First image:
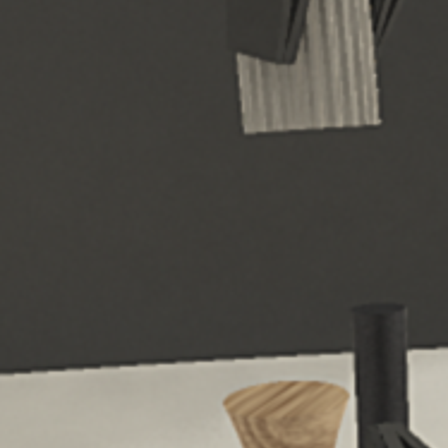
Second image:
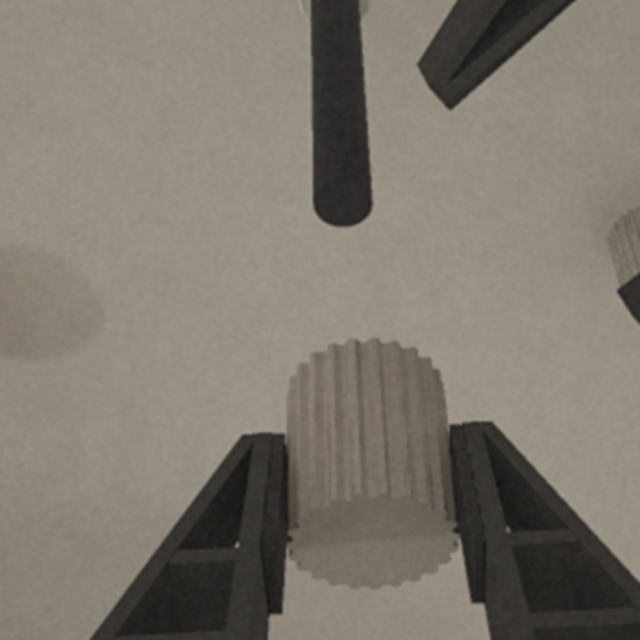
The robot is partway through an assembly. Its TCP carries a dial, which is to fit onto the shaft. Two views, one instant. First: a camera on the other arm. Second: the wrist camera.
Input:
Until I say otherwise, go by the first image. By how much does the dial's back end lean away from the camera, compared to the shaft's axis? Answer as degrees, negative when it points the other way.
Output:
0

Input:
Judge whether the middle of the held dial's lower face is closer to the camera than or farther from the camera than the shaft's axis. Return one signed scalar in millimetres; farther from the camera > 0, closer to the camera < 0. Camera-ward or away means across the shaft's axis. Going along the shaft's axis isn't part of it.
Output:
2
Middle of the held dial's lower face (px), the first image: x=311, y=128
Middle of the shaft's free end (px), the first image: x=378, y=308
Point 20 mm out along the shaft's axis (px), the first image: x=370, y=177
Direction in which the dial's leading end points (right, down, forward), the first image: [0.09, 0.94, 0.31]
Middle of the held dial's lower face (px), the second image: x=365, y=391
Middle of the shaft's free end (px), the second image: x=343, y=204
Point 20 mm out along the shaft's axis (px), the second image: x=347, y=303
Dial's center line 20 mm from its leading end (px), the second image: x=372, y=519
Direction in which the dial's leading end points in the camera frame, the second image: [-0.05, -0.77, 0.63]
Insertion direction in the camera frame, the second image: [-0.05, -0.77, 0.63]
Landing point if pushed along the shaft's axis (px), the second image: x=358, y=248
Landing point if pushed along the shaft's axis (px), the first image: x=325, y=308

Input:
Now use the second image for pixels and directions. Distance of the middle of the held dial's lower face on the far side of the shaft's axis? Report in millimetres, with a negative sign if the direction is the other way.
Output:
8

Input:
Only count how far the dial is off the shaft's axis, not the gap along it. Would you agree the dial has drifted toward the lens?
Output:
No
